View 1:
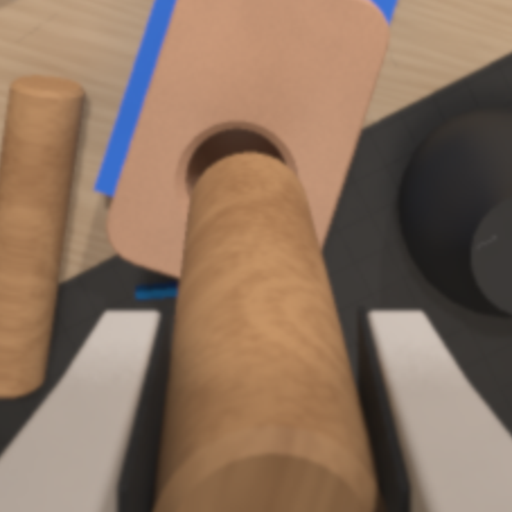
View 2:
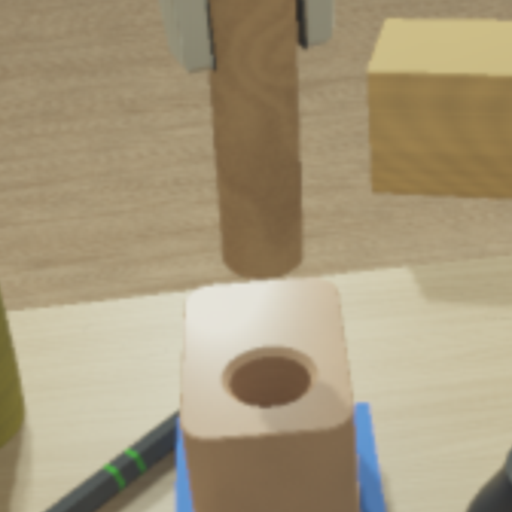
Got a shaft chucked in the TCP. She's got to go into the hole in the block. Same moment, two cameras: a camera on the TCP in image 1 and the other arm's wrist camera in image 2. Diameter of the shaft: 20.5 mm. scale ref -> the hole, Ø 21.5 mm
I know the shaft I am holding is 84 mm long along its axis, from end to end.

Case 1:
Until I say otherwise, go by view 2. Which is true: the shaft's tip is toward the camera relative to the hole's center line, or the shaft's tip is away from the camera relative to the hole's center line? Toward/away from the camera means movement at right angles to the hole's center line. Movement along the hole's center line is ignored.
away

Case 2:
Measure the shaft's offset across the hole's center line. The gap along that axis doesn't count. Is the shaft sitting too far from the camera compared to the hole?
Yes

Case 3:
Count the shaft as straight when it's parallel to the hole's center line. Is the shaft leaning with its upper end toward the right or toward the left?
Its upper end is leaning toward the right.

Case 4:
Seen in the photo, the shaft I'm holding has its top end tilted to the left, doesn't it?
No

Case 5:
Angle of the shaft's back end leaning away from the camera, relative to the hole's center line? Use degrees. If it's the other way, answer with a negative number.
1

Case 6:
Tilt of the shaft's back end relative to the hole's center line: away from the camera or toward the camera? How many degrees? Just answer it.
1° away
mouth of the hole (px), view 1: [236, 182]
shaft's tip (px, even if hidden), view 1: [248, 210]
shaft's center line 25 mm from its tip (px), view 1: [252, 269]
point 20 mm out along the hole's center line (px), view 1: [233, 217]
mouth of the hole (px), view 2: [269, 375]
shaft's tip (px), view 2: [263, 260]
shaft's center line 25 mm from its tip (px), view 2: [258, 173]
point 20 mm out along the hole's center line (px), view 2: [263, 313]
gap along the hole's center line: 3.2 cm
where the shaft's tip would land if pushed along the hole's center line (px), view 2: [272, 360]
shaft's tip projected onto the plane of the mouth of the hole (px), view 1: [251, 156]
